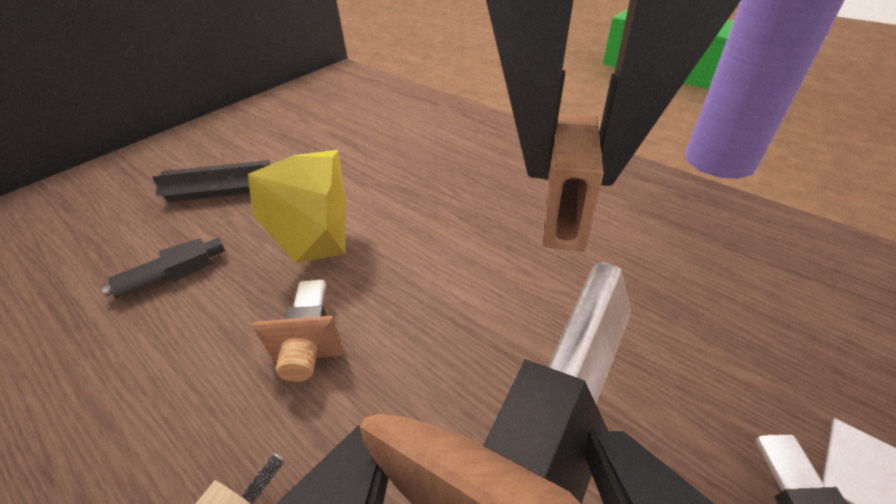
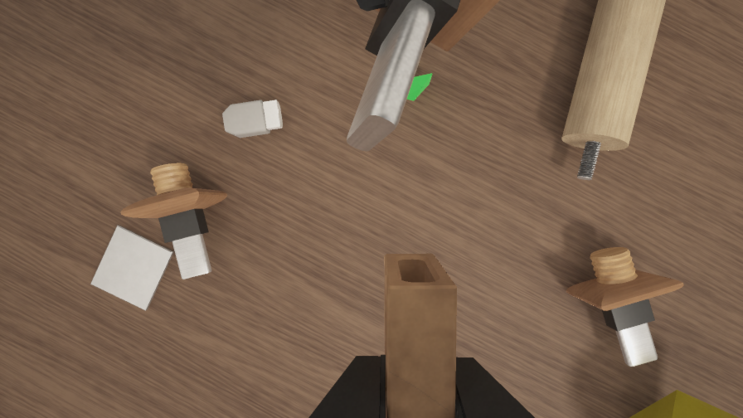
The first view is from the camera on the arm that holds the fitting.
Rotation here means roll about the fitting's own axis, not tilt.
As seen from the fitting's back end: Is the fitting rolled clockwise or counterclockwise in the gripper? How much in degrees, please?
27° counterclockwise
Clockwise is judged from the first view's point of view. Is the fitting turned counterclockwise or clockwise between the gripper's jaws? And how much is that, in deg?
27° counterclockwise
